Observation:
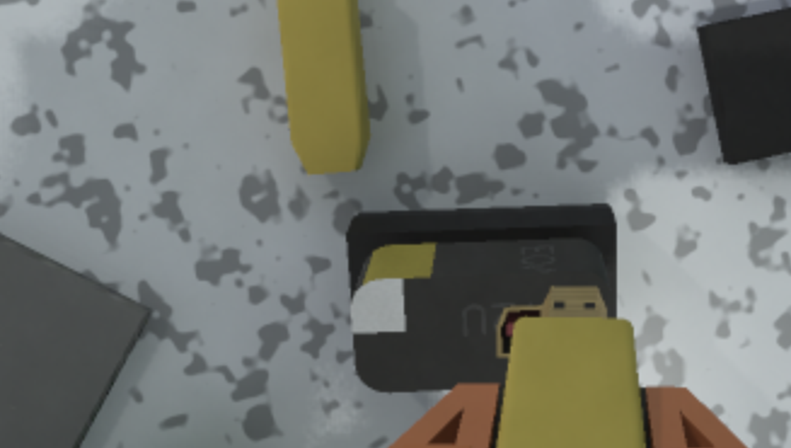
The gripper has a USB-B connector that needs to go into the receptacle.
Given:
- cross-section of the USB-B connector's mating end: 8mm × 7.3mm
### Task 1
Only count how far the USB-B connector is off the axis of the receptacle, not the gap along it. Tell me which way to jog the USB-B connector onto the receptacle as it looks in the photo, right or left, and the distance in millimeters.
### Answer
Left, 7 millimeters
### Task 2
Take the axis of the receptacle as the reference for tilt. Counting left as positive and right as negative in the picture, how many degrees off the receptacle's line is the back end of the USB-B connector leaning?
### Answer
4°
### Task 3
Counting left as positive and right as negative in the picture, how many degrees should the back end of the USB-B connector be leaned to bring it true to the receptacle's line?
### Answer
-4°
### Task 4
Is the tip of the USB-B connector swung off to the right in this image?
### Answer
Yes.
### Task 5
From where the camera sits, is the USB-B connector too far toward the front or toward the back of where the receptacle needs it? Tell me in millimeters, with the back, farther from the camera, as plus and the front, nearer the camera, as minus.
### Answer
-22 mm
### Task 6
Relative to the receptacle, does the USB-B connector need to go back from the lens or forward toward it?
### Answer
Back from the lens, 22 mm.
